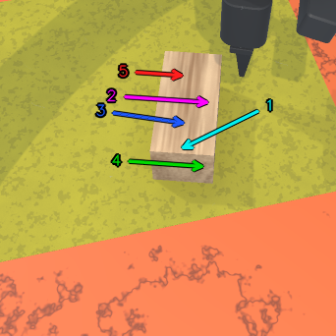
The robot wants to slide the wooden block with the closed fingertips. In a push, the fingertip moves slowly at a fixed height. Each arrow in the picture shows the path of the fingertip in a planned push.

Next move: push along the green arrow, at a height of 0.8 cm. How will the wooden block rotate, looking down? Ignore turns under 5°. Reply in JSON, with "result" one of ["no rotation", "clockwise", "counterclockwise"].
{"result": "counterclockwise"}
